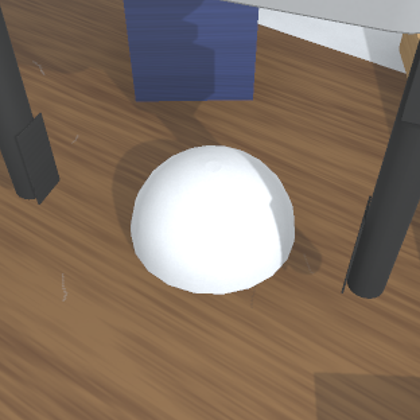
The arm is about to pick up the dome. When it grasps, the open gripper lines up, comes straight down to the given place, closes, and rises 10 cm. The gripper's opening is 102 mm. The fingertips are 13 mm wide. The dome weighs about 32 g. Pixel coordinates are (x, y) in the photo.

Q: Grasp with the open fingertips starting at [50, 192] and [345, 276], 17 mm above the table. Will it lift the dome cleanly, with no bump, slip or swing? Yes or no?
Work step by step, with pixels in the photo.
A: Way in: clear.
The fingers overlap it by 10 mm from their tips.
They meet a corner or a slope.
That's too steep for friction to hold.
Answer: No
